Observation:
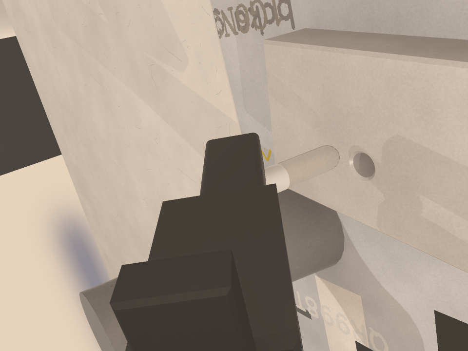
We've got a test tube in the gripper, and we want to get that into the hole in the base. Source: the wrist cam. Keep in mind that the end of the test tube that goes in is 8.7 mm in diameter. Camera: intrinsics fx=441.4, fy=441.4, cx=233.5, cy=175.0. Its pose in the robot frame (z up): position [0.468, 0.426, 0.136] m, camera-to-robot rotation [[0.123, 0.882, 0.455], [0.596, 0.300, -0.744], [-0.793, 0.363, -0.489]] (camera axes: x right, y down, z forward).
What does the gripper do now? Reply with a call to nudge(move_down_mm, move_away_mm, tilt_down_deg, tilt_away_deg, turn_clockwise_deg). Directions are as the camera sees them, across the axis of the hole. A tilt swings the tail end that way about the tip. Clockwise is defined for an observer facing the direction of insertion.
nudge(7.8, -1.5, 3, -1, 0)

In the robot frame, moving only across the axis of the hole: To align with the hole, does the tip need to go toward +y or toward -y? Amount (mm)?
5.9 mm +y

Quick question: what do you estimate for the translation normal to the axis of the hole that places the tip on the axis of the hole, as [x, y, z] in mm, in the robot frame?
[5.3, 5.9, 0.0]

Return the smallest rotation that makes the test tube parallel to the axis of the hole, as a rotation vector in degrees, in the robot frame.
[-3, 2, 0]
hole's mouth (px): (362,166)
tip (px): (335,154)
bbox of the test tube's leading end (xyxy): [331, 148, 339, 159]
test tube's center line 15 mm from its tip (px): (302,167)
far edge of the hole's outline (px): (353,170)
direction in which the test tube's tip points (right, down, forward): [0.83, -0.32, 0.46]
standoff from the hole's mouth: 6.6 mm
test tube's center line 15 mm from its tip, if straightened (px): (304,169)
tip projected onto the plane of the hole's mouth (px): (348,147)
